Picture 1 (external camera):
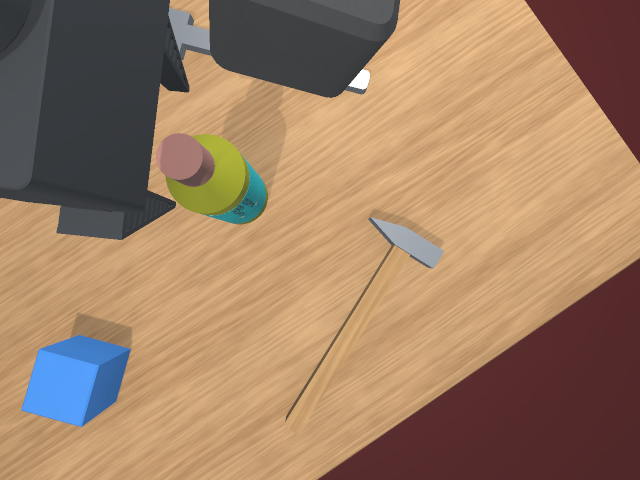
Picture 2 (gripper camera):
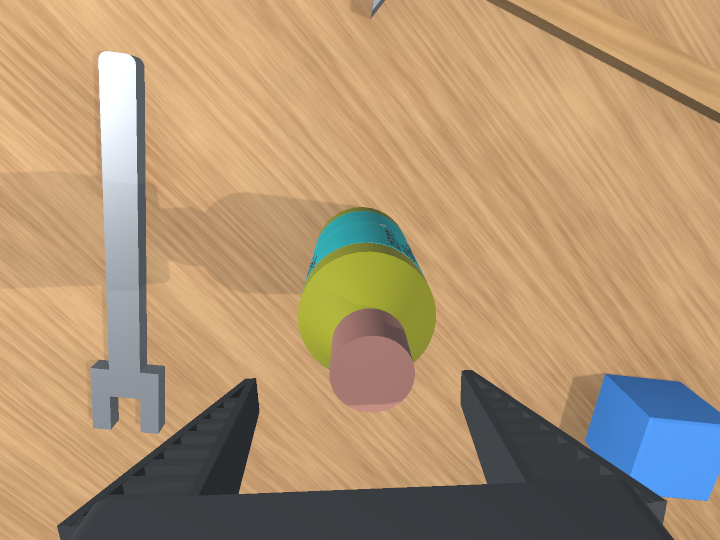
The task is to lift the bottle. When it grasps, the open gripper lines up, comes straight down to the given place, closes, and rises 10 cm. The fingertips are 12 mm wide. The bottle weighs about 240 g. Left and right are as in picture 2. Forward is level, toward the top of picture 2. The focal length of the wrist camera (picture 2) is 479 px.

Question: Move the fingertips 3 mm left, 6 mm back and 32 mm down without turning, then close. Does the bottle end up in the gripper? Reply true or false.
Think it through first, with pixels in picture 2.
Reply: Open fingertips: (265, 363) and (433, 357)
Their height above the table: 134 mm
Way in: clear.
The fingers overlap it by 26 mm from their tips.
Width at the pads: 30 mm
Once gripped, the pads press on it head-on.
Weight: about 240 g
Center of mass: (364, 284), 8 mm horizontally from the middle of where it's gripped
The pads can hold that.
Answer: true
